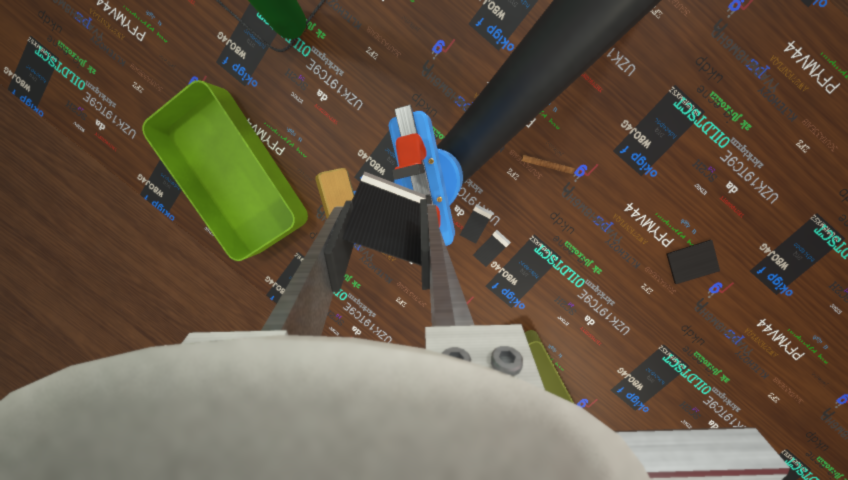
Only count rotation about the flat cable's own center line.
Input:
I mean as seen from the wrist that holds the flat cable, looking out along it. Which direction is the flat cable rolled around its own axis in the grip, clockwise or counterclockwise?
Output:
clockwise

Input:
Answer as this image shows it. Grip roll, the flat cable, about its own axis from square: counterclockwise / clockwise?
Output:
clockwise
